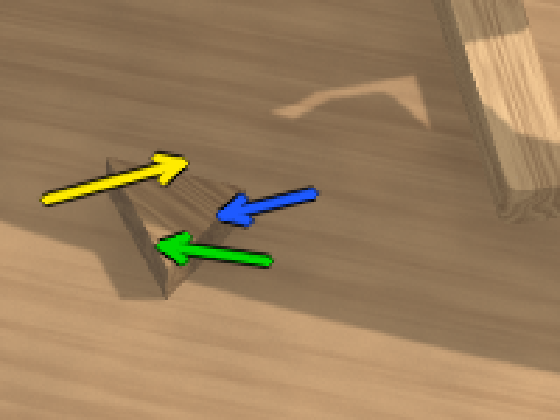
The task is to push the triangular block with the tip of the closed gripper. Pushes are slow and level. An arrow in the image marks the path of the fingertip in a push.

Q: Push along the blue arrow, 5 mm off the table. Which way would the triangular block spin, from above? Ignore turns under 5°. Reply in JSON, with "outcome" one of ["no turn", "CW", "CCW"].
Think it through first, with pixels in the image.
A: The push goes from (312, 193) to (223, 215).
In the image, it goes mostly left.
The center of mass is at (172, 220). Projected to the push's height, it's at (172, 227).
The push's line passes through the center of mass.
Pushing left, through the center of mass, slides it with almost no turn.
Answer: {"outcome": "no turn"}
